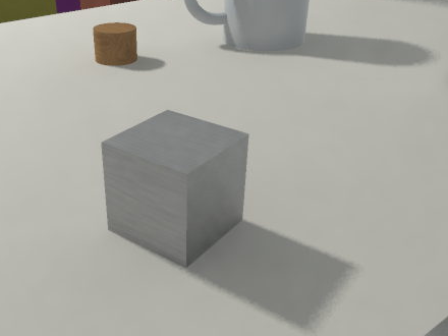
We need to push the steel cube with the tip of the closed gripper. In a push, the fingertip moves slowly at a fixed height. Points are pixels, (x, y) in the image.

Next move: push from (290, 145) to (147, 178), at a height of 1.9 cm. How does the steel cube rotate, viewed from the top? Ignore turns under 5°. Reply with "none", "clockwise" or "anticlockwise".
anticlockwise
